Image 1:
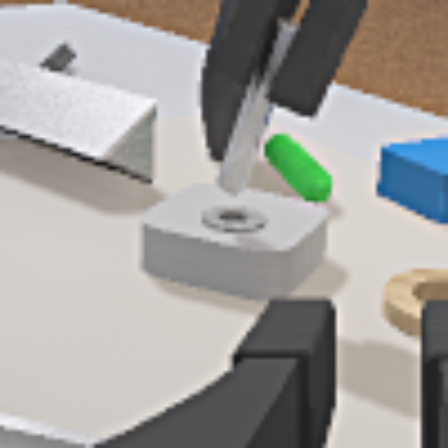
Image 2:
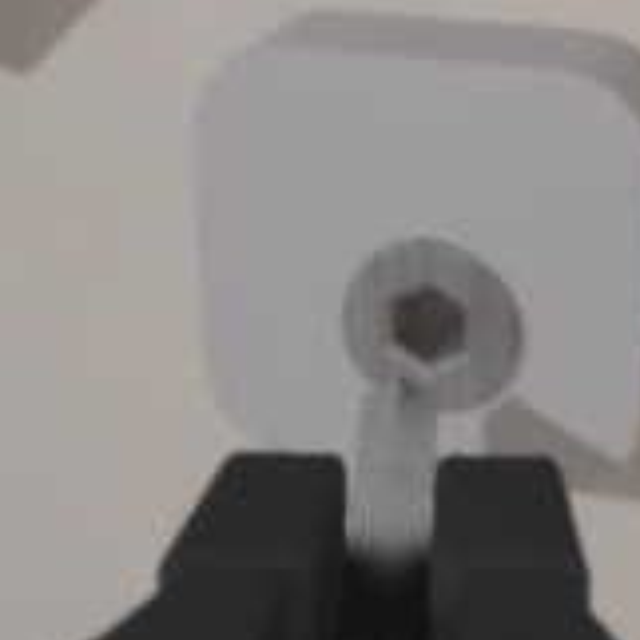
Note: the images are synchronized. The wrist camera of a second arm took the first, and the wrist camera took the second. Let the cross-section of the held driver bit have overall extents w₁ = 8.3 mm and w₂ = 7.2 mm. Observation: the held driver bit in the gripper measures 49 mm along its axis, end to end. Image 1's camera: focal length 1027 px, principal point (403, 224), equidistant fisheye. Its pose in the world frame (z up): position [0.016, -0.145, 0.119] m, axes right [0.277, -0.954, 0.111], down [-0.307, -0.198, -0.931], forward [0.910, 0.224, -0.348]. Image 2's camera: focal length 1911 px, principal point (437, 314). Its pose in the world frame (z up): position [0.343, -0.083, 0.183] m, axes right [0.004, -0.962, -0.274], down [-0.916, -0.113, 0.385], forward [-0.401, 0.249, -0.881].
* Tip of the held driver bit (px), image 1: (229, 188)
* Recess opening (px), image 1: (233, 216)
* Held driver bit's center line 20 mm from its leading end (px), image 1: (252, 123)
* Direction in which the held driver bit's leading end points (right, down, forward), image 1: [-0.37, 0.85, 0.37]
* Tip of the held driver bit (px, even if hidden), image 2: (400, 413)
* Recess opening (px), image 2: (426, 330)
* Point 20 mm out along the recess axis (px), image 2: (364, 417)
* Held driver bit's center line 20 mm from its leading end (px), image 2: (393, 511)
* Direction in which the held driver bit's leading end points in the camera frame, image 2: [0.01, -0.38, 0.93]
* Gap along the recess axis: 9.6 mm
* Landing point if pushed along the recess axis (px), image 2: (428, 372)
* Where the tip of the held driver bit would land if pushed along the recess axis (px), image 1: (227, 221)
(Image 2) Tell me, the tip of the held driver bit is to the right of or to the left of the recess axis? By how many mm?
Right, 0.2 mm
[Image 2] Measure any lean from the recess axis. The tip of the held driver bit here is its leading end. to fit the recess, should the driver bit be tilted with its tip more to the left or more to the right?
right
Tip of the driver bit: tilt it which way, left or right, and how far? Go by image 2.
15° to the right
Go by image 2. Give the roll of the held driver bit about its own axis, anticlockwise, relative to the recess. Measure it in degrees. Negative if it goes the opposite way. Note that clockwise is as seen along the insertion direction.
0
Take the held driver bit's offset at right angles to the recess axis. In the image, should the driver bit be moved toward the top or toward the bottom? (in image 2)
Top
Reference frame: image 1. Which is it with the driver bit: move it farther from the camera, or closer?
Move it farther from the camera, 4.2 mm.
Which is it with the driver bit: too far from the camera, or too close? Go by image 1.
Too close to the camera, 4.2 mm.
